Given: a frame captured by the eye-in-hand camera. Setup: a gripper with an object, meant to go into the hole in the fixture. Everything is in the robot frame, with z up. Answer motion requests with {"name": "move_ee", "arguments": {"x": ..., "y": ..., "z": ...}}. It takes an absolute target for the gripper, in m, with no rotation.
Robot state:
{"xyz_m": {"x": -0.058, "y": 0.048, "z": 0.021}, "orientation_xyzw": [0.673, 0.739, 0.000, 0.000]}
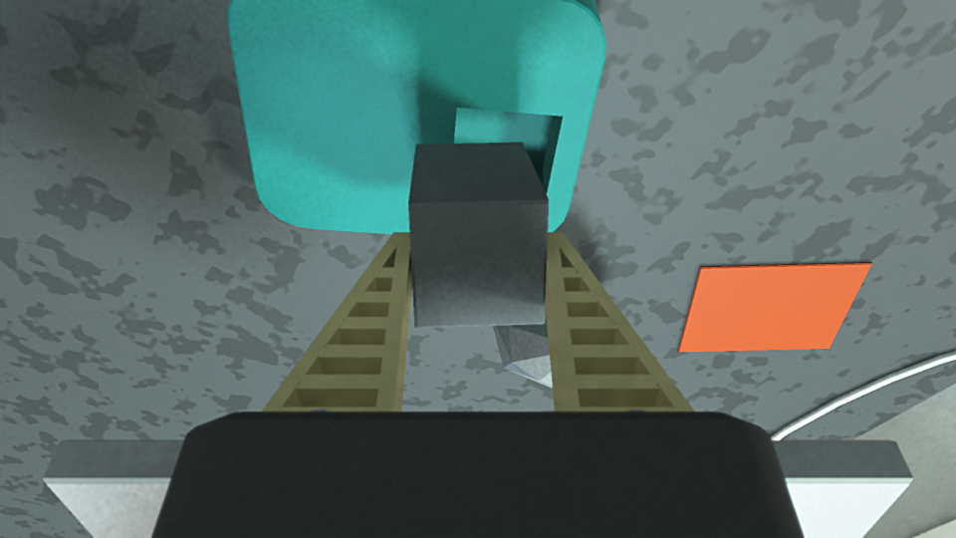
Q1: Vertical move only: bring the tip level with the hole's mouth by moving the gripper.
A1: {"name": "move_ee", "arguments": {"x": -0.058, "y": 0.048, "z": 0.009}}
